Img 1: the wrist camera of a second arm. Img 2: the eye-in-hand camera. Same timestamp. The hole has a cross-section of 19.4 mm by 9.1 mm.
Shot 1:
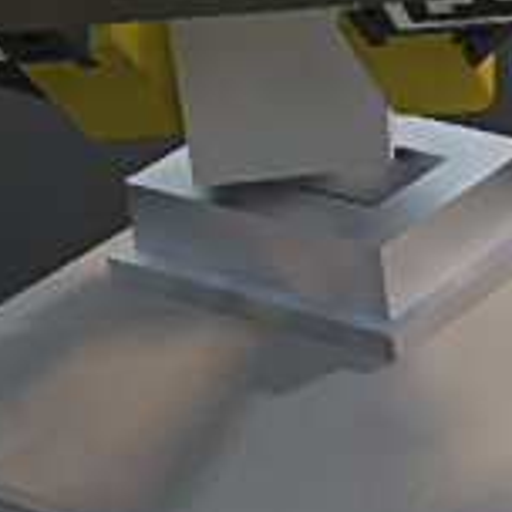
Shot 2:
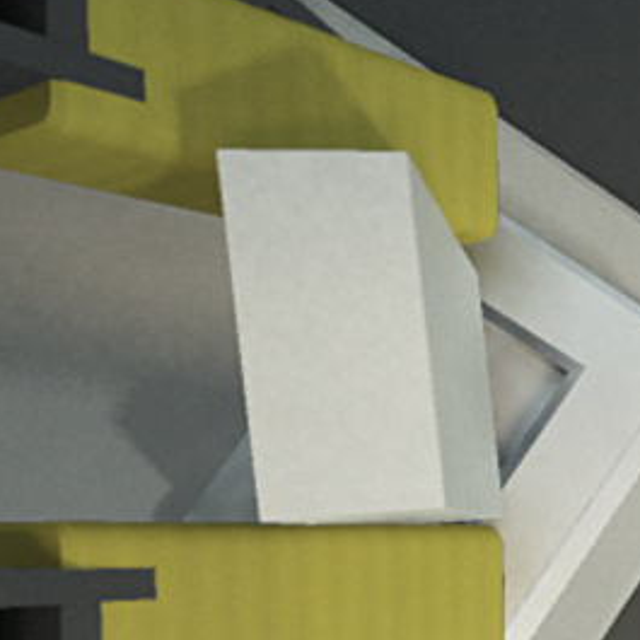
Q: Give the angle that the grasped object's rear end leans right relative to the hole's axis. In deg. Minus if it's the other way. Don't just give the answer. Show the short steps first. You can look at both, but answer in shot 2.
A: Tip at [429, 399]
30 mm back along its center line: [338, 336]
If it were straight, that would be at [338, 336]
The difference has a component of 0.0 px left
At about 21.22 px/mm, that's 0.0 / 21.22 = 0.0 mm
Its rear end leans asin(0.0 / 30) = 0° that way
Answer: 0
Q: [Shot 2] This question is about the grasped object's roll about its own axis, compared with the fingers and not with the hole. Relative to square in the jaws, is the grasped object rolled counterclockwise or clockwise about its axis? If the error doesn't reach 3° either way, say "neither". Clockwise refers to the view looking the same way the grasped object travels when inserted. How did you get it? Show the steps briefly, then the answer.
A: Across its tip, its midline runs from [415, 275] to [442, 521]
Square in the fingers, that would run from [427, 275] to [431, 522]
So it's rolled about 5° counterclockwise
Answer: Counterclockwise
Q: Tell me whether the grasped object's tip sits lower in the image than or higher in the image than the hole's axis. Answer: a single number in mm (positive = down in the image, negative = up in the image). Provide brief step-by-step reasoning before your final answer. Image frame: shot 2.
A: Tip at [429, 399], hole at [446, 438]
Gap along the axis ≈ 1.4 mm
Pushed straight in, it lands at [432, 401]
Its miss has a component of 36.4 px up in the image
Scale that way ≈ 12.74 px/mm
Offset = 36.4 / 12.74 = 2.9 mm
Answer: -2.9
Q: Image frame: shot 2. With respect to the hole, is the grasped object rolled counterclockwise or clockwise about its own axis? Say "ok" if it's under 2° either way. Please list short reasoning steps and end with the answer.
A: Across its tip, its midline runs from [415, 275] to [442, 521]
Matched to the hole, that would run from [500, 299] to [356, 502]
So it's rolled about 38° counterclockwise
Answer: Counterclockwise
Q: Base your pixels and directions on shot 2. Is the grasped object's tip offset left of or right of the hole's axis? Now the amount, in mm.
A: Left, 1.0 mm
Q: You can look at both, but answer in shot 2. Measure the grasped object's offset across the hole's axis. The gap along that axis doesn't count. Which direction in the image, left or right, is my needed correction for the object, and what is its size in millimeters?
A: Right, 1.0 mm
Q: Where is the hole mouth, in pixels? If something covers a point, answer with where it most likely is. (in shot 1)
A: [330, 162]
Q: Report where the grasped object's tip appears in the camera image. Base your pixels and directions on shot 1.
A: [297, 156]
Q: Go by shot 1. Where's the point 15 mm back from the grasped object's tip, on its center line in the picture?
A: [277, 16]
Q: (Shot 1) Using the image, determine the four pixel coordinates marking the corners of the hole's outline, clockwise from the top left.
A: [225, 164], [289, 125], [436, 160], [373, 200]
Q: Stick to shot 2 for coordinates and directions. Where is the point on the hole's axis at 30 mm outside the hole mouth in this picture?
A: [365, 394]
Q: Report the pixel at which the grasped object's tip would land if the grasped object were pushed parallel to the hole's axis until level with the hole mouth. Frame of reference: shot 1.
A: [299, 168]
